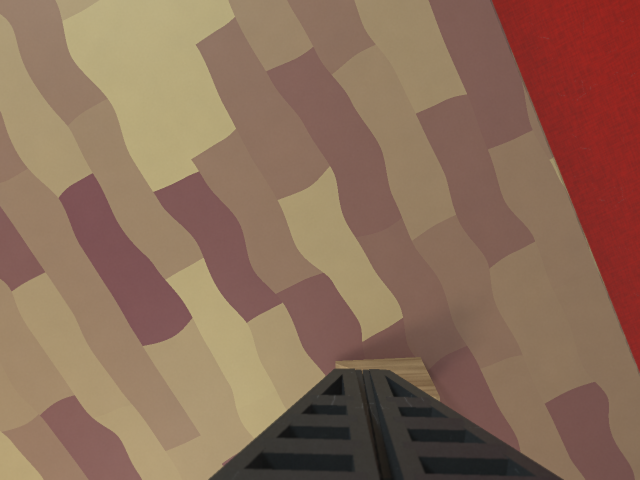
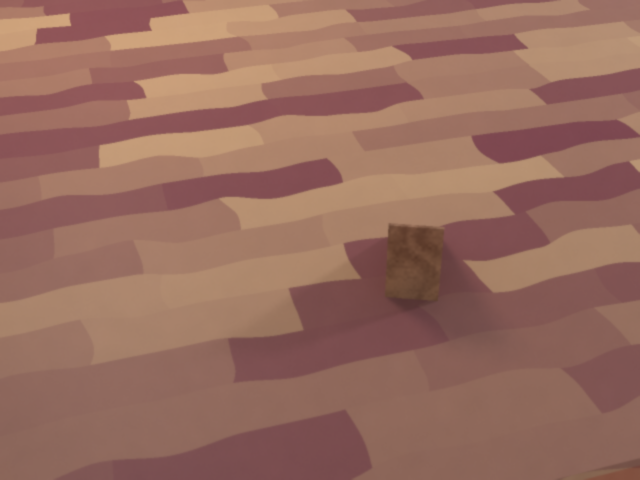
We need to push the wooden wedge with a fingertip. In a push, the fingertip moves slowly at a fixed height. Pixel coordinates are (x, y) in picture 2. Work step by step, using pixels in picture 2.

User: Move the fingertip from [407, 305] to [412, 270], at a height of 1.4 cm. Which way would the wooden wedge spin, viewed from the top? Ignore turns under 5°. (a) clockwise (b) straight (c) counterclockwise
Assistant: Center of mass: [414, 252]
The line of the push goes through the center of mass.
That leaves almost no lever to turn it.
Answer: b
